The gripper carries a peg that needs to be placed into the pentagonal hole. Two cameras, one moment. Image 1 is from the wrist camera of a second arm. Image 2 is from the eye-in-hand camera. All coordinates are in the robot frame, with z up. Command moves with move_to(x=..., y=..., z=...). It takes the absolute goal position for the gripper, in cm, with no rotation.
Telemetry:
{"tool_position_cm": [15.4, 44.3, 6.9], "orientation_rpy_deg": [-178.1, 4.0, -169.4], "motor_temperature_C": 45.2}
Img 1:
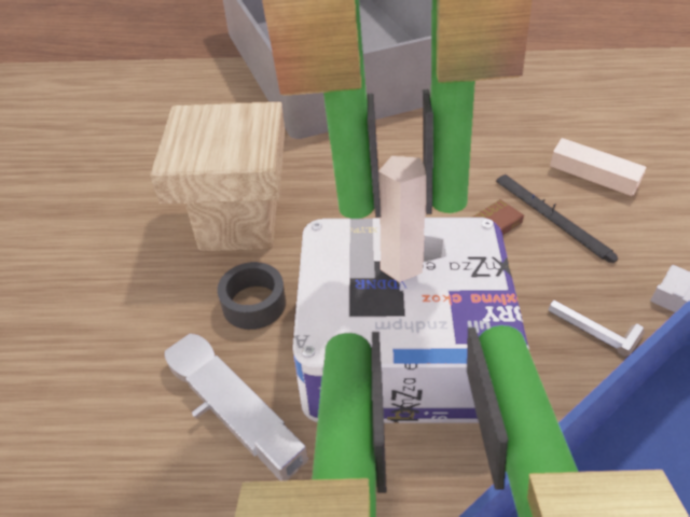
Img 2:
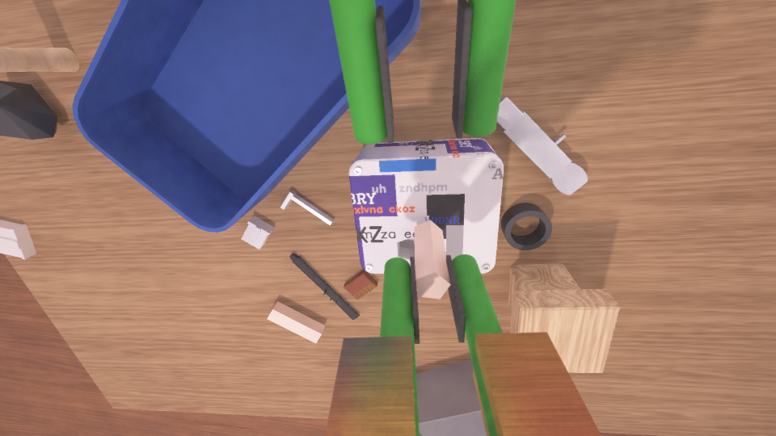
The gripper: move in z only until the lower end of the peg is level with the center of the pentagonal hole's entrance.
move_to(x=15.4, y=44.3, z=6.6)
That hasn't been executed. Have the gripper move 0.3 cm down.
move_to(x=15.4, y=44.3, z=6.6)
